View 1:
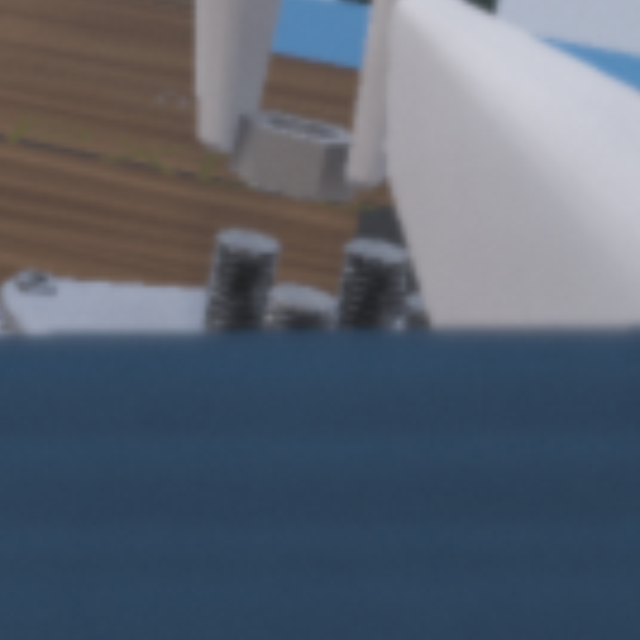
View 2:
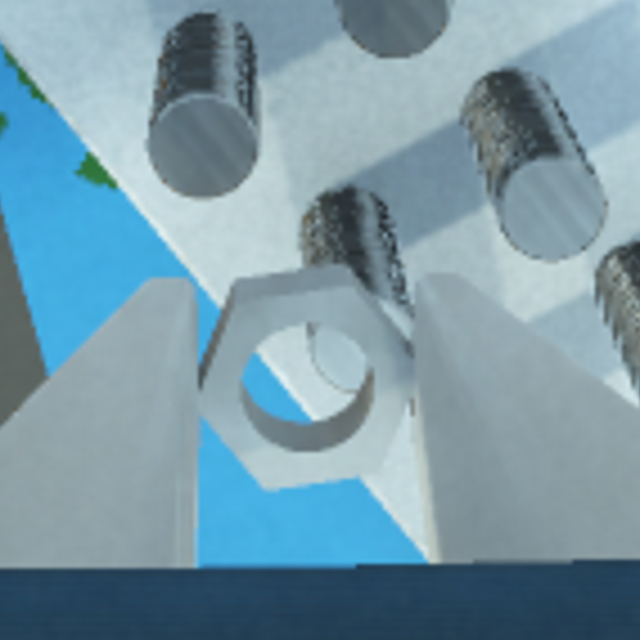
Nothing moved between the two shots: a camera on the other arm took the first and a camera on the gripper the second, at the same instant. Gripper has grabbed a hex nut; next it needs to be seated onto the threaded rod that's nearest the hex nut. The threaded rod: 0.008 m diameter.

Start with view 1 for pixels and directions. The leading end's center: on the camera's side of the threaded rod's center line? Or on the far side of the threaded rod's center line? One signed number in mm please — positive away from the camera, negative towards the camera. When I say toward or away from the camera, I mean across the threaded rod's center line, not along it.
4
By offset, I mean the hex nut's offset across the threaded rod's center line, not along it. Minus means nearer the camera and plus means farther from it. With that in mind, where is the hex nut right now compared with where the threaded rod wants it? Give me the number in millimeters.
+4 mm
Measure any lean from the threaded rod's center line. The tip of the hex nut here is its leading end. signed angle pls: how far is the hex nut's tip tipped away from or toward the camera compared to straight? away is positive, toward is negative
-5°
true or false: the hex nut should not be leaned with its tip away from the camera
false
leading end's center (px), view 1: (289, 185)
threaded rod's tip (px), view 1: (302, 295)
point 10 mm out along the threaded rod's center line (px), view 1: (317, 212)
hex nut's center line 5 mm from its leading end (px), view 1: (298, 143)
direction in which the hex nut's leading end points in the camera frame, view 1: [-0.20, 0.97, 0.15]
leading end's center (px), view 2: (303, 361)
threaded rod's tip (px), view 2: (363, 346)
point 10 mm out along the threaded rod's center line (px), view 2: (370, 396)
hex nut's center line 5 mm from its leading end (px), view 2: (306, 381)
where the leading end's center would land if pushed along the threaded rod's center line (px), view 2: (299, 306)
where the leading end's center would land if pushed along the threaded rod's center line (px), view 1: (272, 278)
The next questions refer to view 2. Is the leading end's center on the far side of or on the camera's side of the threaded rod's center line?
camera's side
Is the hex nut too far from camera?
No
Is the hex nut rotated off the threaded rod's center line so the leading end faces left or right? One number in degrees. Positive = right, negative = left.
-2
